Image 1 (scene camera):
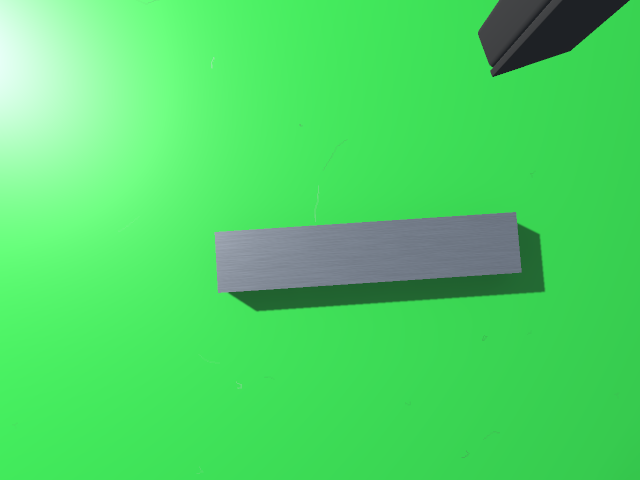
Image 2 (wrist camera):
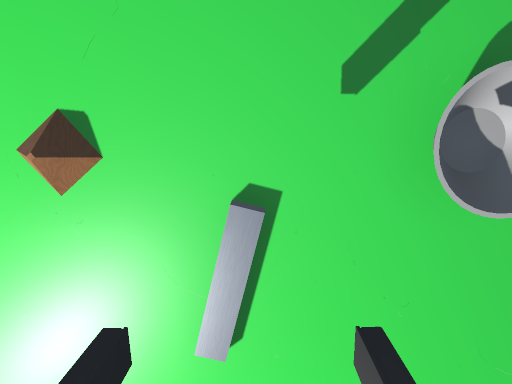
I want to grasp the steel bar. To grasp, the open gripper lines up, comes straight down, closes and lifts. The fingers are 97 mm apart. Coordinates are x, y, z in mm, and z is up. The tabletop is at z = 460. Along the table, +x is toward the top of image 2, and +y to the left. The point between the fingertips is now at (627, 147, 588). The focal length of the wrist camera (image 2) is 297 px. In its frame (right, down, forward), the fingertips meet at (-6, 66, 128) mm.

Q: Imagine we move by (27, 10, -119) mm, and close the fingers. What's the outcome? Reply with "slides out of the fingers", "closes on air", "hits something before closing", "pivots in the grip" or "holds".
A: pivots in the grip

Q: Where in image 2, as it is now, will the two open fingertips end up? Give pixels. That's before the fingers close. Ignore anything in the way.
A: (179, 212) and (299, 210)
